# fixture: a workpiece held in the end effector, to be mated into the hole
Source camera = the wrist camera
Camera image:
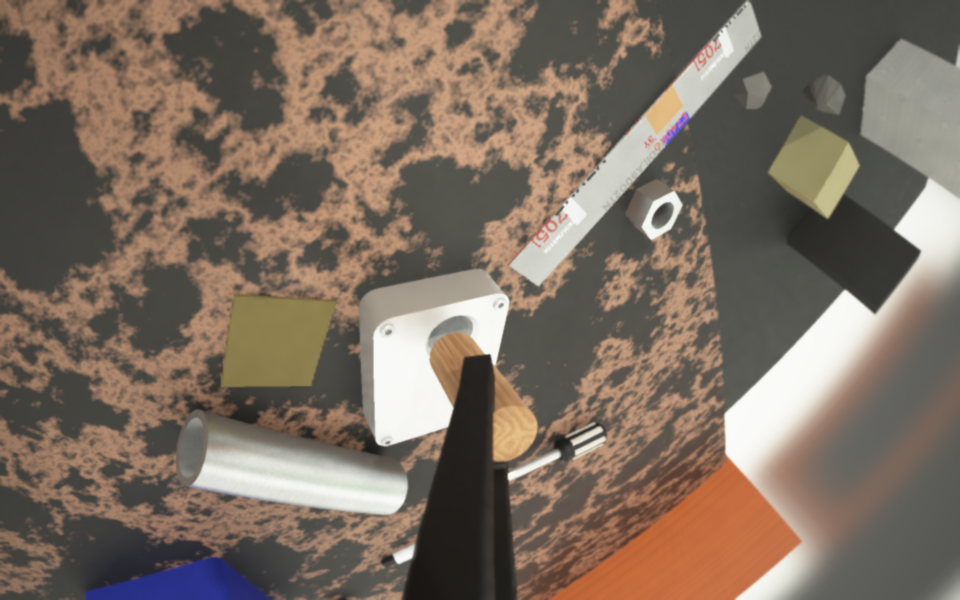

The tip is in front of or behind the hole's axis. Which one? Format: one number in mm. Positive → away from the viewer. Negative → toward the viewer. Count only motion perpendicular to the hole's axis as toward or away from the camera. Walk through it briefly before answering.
Tip at (452, 354), hole at (452, 338)
Gap along the axis ≈ 11.4 mm
Pushed straight in, it lands at (441, 336)
Its miss has a component of 7.9 px toward the viewer
Scale that way ≈ 1.47 px/mm
Offset = 7.9 / 1.47 = 5.4 mm
Answer: -5.4
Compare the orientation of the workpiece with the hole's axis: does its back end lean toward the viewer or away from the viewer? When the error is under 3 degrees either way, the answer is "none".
toward
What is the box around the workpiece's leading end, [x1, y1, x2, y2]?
[432, 335, 472, 372]
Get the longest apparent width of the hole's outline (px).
50 px
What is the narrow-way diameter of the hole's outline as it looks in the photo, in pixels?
32 px
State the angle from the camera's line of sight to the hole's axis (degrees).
51 degrees
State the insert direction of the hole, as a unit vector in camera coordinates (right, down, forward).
[-0.47, -0.60, 0.65]
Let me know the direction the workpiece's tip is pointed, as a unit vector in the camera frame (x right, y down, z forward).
[-0.32, -0.33, 0.89]
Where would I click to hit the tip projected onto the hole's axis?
(464, 355)
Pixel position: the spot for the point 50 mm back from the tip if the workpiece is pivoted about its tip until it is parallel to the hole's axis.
(514, 446)
